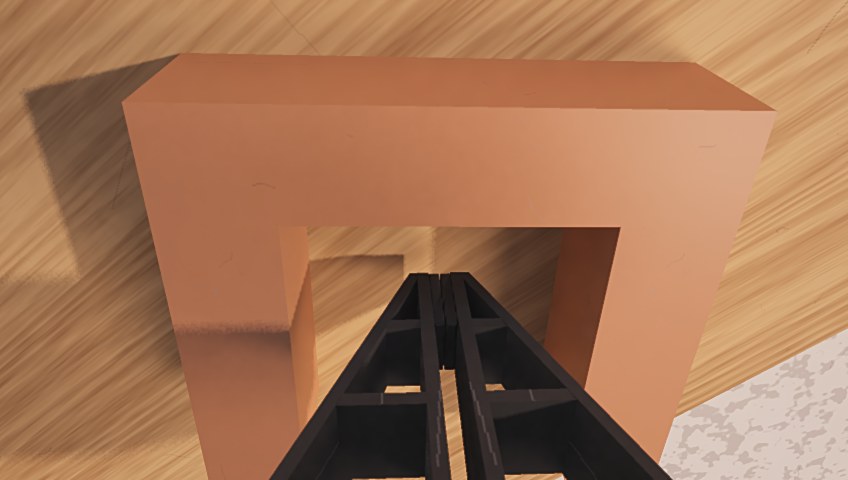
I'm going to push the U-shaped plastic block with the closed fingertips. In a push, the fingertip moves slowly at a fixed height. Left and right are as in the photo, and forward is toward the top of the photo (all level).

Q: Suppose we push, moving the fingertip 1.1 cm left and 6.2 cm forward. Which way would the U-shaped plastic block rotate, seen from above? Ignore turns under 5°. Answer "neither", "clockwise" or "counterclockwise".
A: neither

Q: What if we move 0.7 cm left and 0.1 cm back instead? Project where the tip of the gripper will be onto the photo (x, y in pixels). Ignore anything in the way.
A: (407, 300)

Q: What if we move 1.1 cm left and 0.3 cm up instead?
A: (391, 304)

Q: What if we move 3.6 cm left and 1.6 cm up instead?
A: (267, 346)
